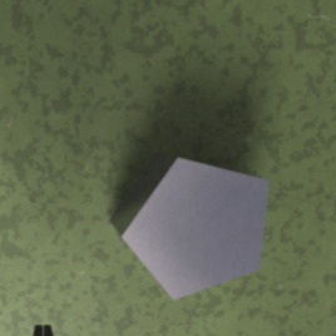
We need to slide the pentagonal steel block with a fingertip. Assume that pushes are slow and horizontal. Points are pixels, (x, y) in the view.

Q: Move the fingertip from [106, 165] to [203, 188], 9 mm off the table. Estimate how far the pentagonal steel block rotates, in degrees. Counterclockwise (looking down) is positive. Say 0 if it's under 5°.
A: -24
